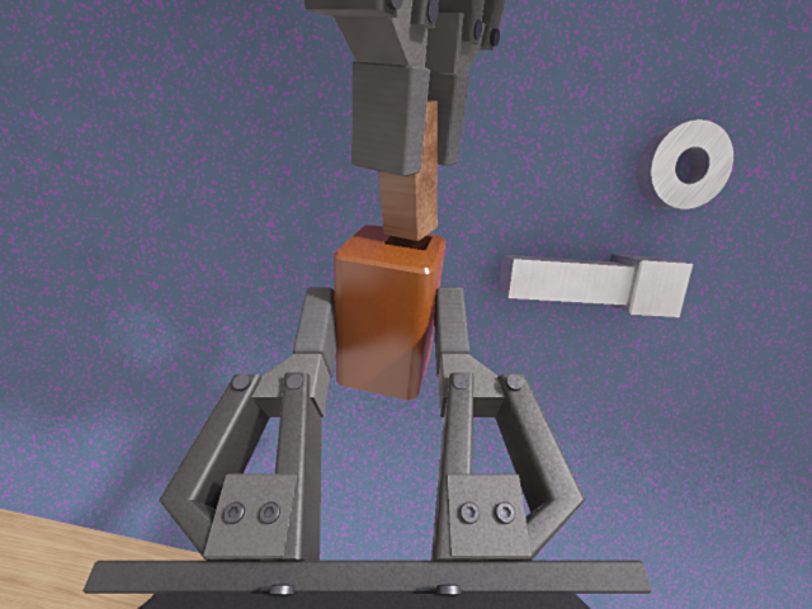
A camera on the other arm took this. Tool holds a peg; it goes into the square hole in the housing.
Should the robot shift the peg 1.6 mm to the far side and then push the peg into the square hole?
No. That move goes the wrong way. Tilt the peg's rear end 7 deg right and 4 deg to the far side, pivoting on its tip. Roll it 19 deg counterclockwise, as seen from its rear end. Move the peg 1.6 mm to the near side. Then push it straight in.

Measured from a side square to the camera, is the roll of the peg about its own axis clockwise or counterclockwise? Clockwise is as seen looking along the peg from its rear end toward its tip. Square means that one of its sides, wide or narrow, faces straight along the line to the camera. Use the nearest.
clockwise

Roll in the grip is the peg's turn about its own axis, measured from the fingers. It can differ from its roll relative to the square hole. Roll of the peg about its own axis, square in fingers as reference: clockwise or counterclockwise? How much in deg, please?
0 deg
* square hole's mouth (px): [409, 240]
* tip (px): [410, 229]
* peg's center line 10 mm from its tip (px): [409, 201]
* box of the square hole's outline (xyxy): [383, 230, 433, 250]
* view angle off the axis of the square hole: 69 deg
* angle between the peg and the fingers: 8 deg
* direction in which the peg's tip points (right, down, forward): [0.04, 0.83, 0.55]
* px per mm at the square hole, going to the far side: 1.0
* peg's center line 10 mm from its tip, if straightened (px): [413, 201]
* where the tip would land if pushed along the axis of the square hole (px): [410, 238]
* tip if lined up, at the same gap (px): [410, 231]
